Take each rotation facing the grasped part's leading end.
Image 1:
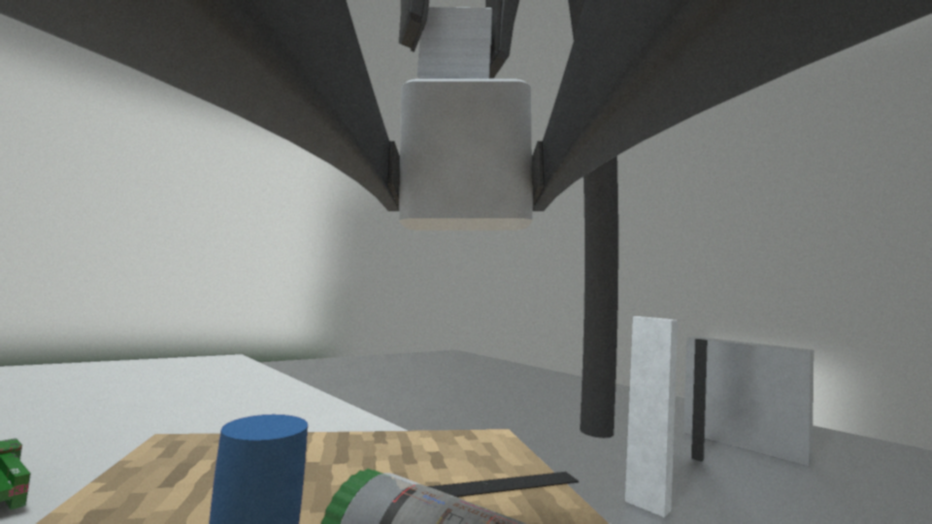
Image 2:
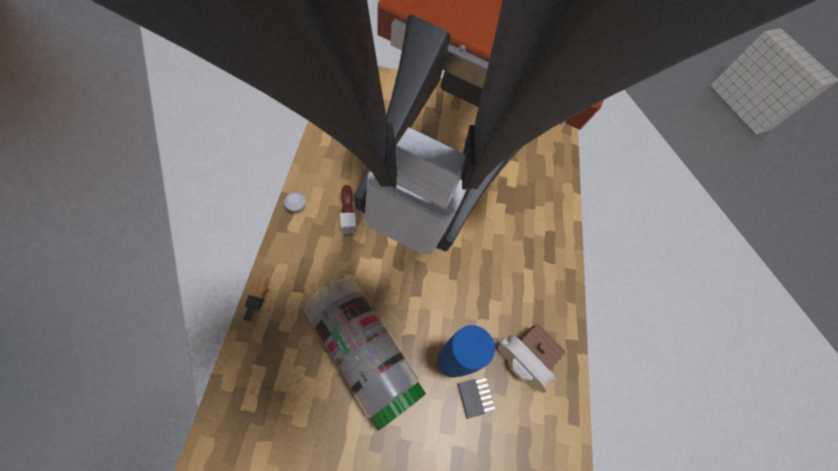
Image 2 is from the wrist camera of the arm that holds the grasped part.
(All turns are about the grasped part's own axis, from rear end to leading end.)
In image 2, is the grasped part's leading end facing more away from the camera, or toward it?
Away
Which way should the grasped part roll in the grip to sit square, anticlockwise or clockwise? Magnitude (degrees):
25.0° clockwise
